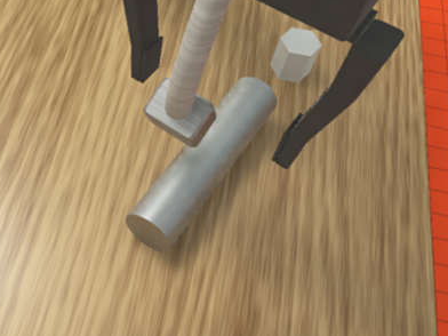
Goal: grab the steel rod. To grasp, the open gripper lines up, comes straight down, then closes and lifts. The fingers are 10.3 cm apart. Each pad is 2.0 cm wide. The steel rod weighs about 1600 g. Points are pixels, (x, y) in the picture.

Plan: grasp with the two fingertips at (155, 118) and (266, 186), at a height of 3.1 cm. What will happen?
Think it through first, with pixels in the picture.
Way in: clear.
The fingers overlap it by 0.9 cm from their tips.
They meet a corner or a slope.
That's too steep for friction to hold.
Answer: It slips out of the fingers as they lift.
